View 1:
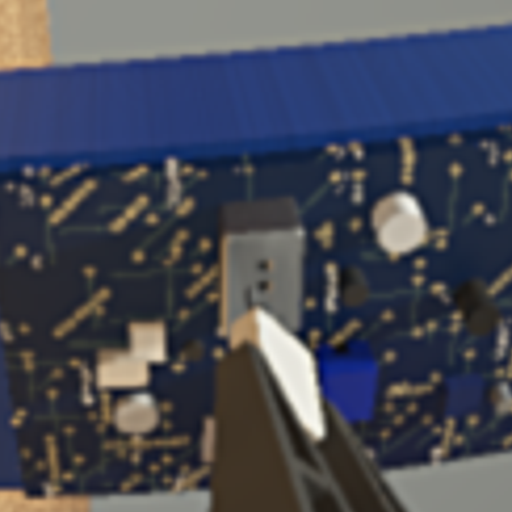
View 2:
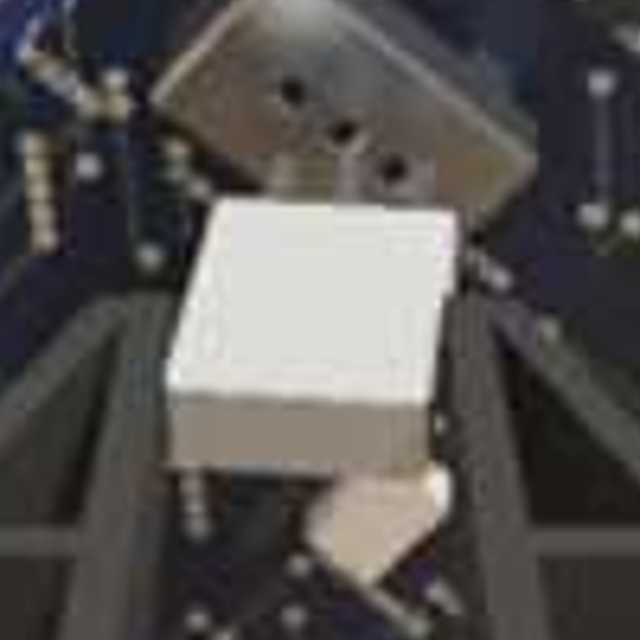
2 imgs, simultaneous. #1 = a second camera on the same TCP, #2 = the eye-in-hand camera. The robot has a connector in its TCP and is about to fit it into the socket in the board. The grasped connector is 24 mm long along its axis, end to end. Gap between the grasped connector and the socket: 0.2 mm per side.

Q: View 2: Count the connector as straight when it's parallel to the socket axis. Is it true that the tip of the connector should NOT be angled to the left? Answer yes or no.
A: no
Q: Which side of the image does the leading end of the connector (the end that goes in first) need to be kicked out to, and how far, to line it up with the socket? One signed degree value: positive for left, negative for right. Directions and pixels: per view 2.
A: 2°
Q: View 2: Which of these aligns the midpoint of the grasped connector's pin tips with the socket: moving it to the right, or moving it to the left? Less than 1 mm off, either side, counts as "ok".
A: ok
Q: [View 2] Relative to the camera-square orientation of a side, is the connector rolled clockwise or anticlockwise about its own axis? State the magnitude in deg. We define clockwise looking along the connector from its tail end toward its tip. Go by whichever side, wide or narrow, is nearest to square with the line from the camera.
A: anticlockwise, 10 degrees
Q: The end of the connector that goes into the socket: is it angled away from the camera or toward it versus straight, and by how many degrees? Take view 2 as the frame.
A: Toward the camera, 2°
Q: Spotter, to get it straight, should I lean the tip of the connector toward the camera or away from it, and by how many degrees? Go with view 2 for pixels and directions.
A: Away from the camera, 2°
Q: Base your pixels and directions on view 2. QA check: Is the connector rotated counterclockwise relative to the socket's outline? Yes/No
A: Yes
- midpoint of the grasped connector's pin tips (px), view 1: (266, 304)
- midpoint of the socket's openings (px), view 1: (263, 287)
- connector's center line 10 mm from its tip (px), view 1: (272, 350)
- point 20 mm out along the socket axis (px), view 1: (282, 382)
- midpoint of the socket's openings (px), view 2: (344, 135)
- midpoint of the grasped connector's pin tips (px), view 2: (352, 169)
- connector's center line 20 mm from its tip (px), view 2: (306, 383)
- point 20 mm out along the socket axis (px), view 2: (315, 330)
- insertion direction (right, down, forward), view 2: [0.05, -0.40, 0.92]
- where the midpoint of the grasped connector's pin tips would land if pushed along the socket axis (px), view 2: (356, 143)
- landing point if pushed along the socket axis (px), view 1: (263, 291)
